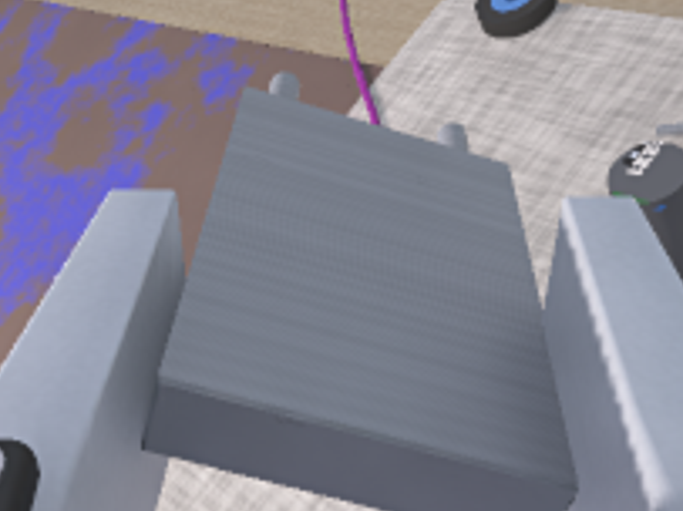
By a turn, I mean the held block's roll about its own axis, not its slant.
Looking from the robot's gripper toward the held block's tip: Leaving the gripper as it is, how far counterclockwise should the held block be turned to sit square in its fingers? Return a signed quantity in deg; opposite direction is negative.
17

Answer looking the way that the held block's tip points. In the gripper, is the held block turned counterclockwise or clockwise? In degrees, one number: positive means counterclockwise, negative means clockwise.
-17

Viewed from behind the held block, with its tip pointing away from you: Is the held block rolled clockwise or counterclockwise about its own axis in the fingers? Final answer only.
Clockwise
